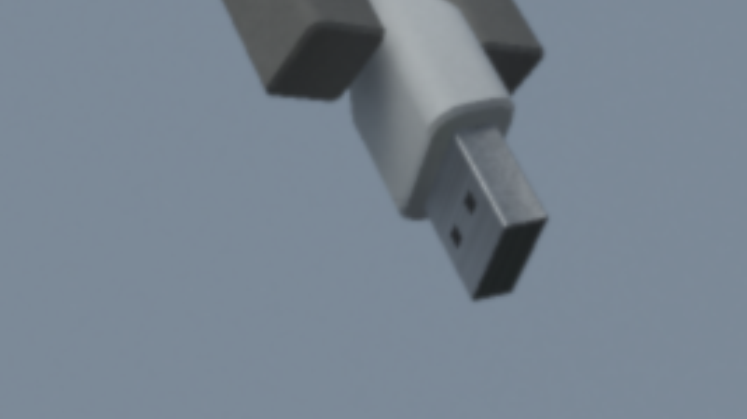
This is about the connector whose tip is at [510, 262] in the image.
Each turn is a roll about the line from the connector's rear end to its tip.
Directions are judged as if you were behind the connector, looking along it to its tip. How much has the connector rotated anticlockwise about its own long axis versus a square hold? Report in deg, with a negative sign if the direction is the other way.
-21
